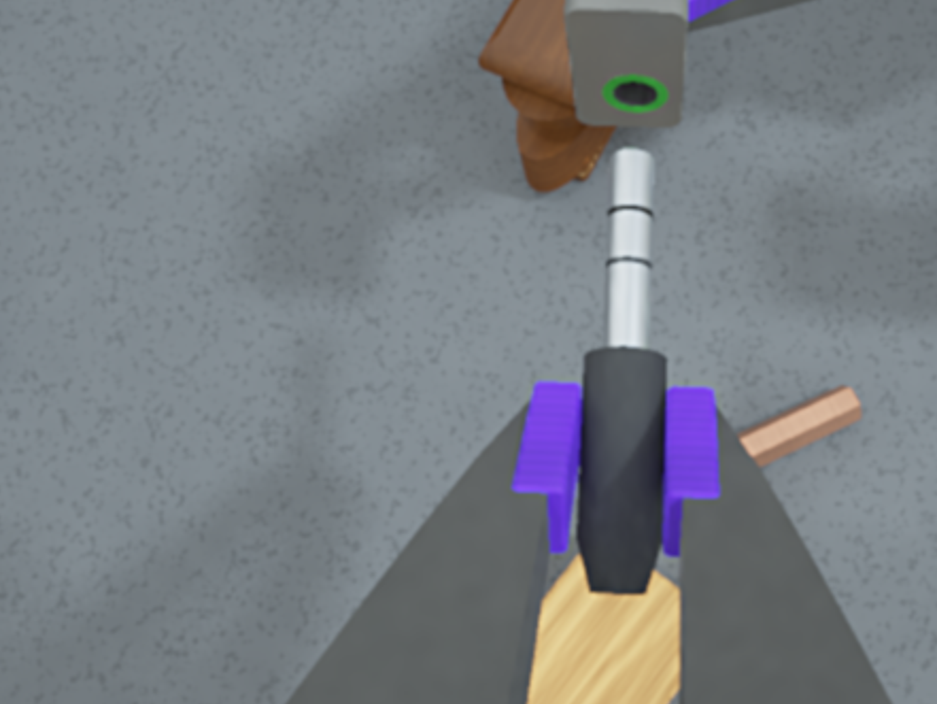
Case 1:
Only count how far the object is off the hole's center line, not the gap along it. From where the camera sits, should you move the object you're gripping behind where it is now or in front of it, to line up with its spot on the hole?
Behind
